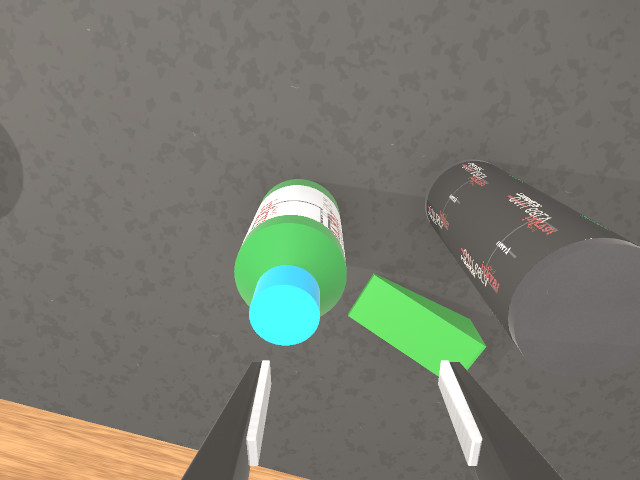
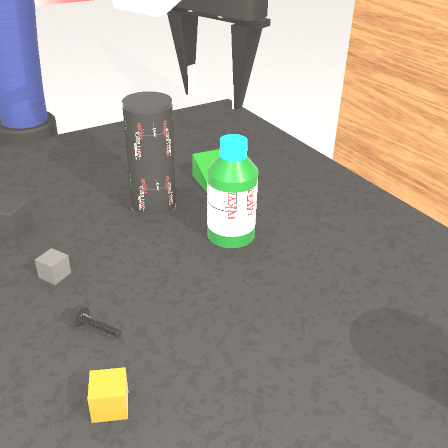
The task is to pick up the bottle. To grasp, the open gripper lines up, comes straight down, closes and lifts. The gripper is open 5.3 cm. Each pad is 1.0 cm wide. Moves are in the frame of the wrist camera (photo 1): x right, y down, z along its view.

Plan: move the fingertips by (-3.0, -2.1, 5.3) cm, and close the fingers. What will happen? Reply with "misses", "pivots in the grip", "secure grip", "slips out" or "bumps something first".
secure grip

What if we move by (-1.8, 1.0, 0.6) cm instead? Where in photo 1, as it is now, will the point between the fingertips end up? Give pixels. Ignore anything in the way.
(299, 397)

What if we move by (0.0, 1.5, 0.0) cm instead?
(354, 419)

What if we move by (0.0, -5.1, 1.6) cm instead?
(350, 214)
